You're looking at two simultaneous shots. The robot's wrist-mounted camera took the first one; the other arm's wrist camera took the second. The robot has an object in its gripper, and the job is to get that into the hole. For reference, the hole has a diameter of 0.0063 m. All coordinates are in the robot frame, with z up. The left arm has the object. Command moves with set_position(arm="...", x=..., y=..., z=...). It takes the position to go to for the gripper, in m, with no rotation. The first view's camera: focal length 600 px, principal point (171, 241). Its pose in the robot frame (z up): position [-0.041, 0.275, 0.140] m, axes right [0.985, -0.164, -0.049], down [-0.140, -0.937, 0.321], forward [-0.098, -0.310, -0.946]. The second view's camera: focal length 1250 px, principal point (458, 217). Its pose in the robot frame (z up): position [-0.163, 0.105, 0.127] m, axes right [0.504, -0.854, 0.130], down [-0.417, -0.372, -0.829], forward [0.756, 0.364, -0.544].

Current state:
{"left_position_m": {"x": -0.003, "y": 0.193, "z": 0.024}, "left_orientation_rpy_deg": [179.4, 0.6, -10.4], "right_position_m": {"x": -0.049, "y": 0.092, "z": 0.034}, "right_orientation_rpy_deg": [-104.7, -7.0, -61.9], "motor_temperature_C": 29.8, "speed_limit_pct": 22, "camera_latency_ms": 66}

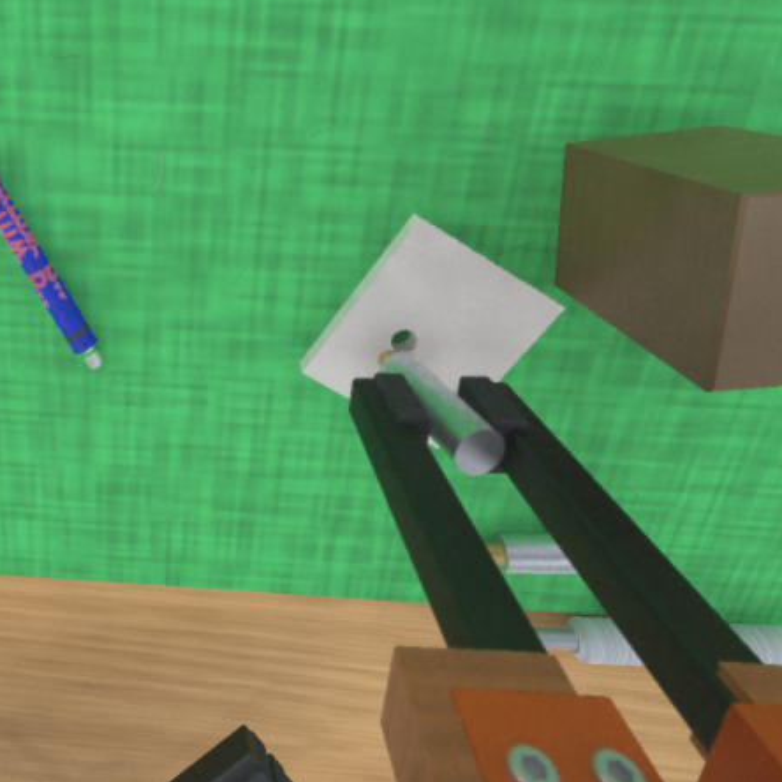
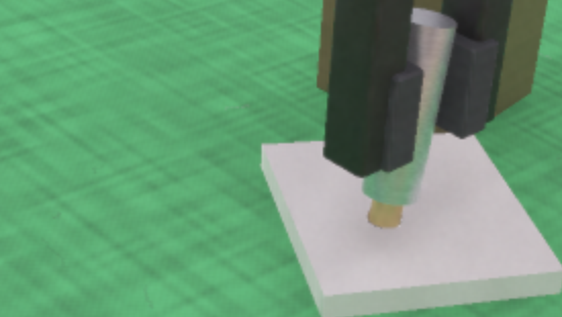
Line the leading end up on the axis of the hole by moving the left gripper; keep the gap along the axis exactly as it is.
set_position(arm="left", x=0.002, y=0.196, z=0.024)
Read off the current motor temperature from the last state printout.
29.8 C
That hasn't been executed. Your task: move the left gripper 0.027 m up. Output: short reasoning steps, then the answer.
Now at {"x": -0.003, "y": 0.193, "z": 0.024}
Move by {"x": 0.000, "y": 0.000, "z": 0.027}
x: -0.003 + 0.000 = -0.003
y: 0.193 + 0.000 = 0.193
z: 0.024 + 0.027 = 0.051
Answer: set_position(arm="left", x=-0.003, y=0.193, z=0.051)
